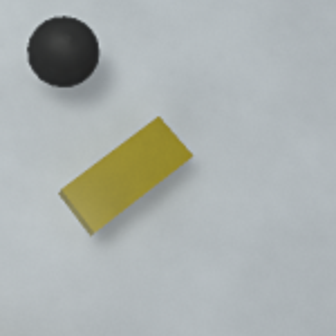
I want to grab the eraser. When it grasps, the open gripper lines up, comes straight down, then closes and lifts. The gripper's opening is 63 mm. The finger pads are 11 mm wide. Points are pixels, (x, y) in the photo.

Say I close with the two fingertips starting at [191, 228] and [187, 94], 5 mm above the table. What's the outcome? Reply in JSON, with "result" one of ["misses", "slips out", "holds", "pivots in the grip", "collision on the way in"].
{"result": "slips out"}
